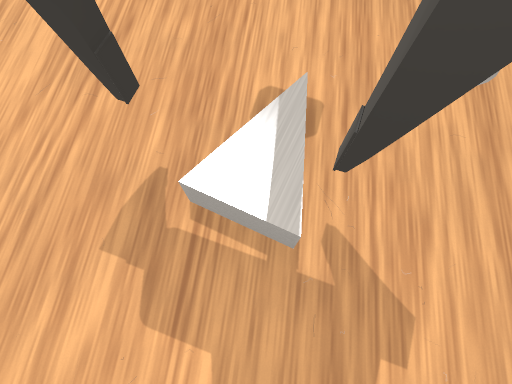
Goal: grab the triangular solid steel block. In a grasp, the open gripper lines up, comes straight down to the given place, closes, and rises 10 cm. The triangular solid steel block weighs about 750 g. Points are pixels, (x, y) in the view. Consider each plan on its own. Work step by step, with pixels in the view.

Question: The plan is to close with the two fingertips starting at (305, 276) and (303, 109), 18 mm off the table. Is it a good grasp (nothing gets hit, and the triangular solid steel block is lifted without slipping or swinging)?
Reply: Way in: a finger hits the triangular solid steel block at (306, 94).
Answer: No

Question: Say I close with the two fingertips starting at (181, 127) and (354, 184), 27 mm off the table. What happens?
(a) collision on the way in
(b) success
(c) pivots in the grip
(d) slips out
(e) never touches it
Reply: Way in: clear.
The fingers overlap it by 4 mm from their tips.
Width at the pads: 46 mm
Once gripped, the pads press on it about 20° from head-on.
Weight: about 750 g
Center of mass: (263, 169), 3 mm horizontally from the middle of where it's gripped
The pads can hold that.
Answer: b

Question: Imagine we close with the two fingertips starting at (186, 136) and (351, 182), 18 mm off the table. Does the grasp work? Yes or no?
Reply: Way in: clear.
The fingers overlap it by 13 mm from their tips.
Width at the pads: 44 mm
Once gripped, the pads press on it about 20° from head-on.
Weight: about 750 g
Center of mass: (263, 169), 6 mm horizontally from the middle of where it's gripped
The pads can hold that.
Answer: Yes
